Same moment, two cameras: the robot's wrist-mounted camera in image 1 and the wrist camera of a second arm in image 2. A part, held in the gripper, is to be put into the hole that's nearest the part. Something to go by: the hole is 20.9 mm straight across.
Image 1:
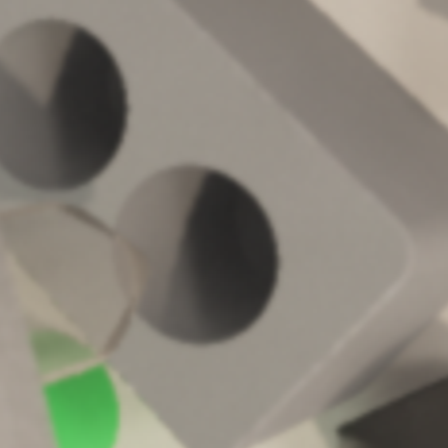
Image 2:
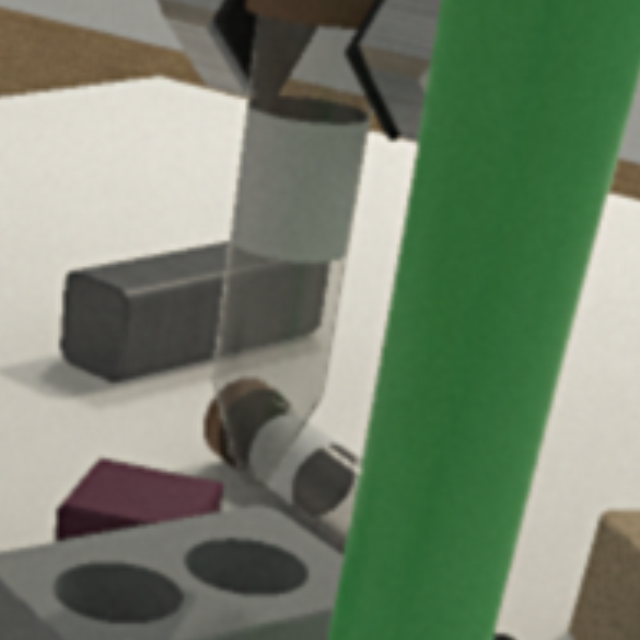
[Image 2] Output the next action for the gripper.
It's lined up and straight, so guide it straight in.
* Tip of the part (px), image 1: (131, 266)
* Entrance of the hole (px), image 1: (193, 255)
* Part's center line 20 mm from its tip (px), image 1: (35, 293)
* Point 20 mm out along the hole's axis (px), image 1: (108, 279)
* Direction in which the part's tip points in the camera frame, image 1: [0.63, -0.09, 0.77]
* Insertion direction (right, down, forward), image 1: [0.63, -0.09, 0.77]
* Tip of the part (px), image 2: (254, 480)
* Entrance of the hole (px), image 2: (246, 566)
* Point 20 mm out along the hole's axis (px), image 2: (263, 453)
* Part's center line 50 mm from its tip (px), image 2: (302, 156)
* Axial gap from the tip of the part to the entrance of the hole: 0.0150 m
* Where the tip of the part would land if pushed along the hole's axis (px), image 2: (241, 565)
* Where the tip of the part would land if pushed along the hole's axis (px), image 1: (193, 248)
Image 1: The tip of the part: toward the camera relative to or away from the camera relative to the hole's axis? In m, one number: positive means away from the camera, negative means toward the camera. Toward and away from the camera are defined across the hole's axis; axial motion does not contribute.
-0.0003
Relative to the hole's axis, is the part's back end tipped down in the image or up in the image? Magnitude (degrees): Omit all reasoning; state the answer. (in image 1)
0.0°
